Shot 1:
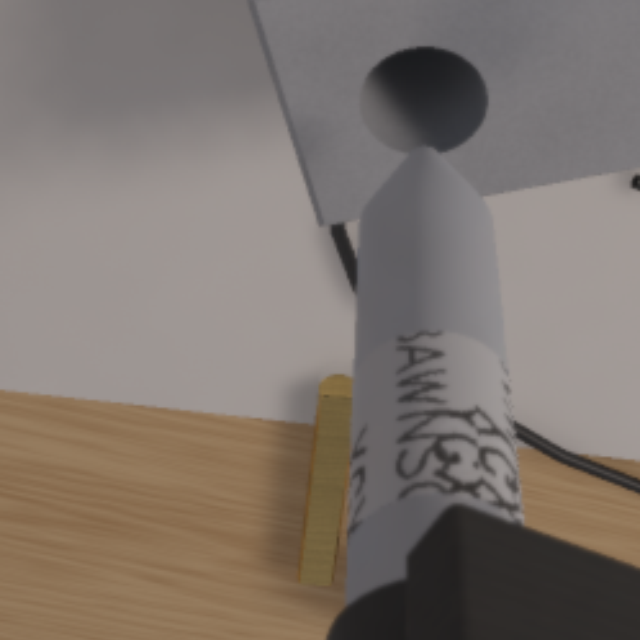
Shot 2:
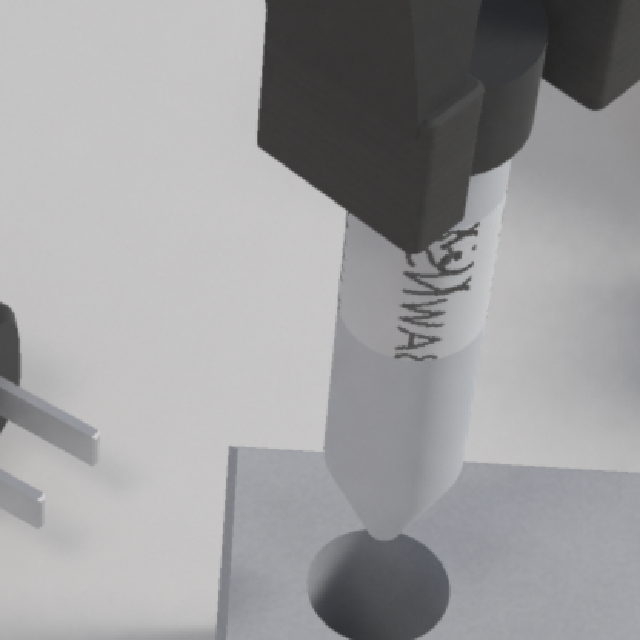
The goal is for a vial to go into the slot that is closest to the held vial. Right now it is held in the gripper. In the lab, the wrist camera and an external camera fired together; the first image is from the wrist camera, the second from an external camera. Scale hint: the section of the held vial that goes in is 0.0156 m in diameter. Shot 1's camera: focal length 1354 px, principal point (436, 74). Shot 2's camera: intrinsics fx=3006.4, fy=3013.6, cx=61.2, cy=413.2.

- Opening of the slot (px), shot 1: (423, 102)
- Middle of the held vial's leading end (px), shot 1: (423, 159)
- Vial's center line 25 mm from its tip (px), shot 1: (428, 293)
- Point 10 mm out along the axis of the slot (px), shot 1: (425, 146)
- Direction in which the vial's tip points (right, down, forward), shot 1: [-0.03, -0.53, 0.85]
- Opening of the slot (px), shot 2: (378, 586)
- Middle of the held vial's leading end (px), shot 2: (383, 527)
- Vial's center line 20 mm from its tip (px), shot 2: (397, 418)
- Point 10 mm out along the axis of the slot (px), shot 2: (385, 536)
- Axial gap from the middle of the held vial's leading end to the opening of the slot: 12.3 mm
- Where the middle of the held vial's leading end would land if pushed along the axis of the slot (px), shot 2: (375, 588)
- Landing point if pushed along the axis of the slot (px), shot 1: (421, 104)
